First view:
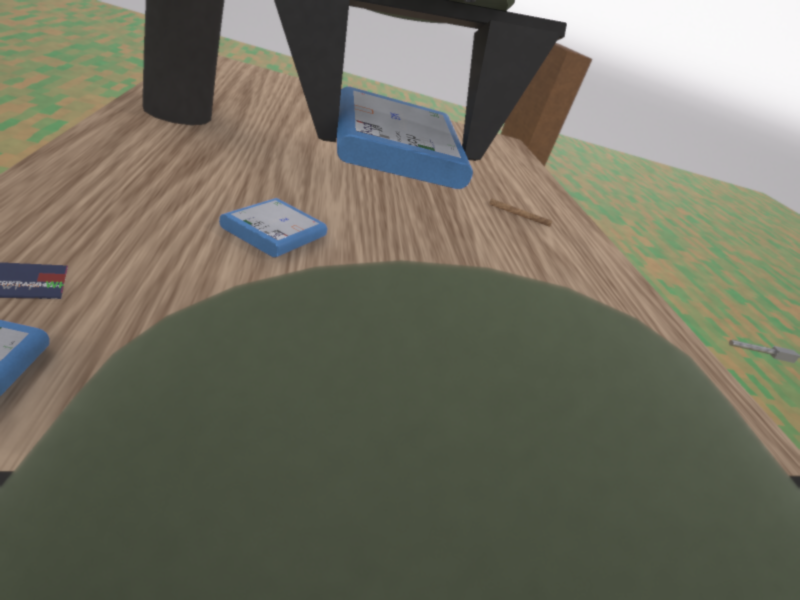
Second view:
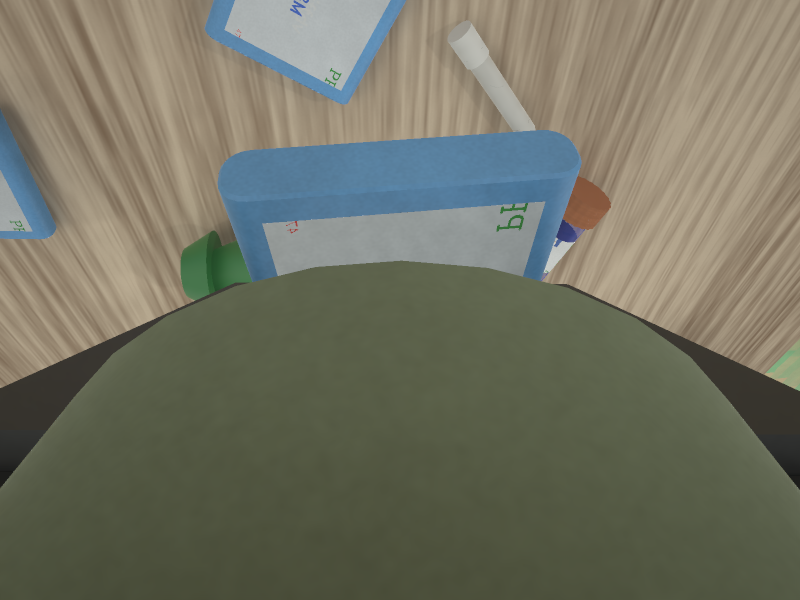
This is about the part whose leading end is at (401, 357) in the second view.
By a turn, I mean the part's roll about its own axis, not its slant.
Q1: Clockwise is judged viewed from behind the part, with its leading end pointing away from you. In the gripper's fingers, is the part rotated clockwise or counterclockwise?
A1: Counterclockwise
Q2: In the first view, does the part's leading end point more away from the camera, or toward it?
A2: Toward
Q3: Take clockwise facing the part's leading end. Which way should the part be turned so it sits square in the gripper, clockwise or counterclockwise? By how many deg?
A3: Counterclockwise, 7°
